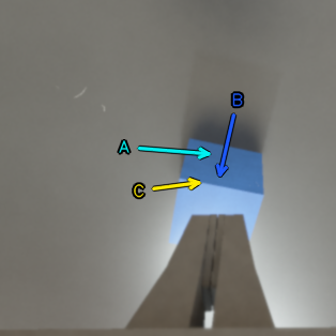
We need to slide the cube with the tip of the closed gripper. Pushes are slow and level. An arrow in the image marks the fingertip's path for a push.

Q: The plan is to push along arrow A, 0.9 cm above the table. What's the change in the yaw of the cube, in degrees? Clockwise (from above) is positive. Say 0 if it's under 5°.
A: 33
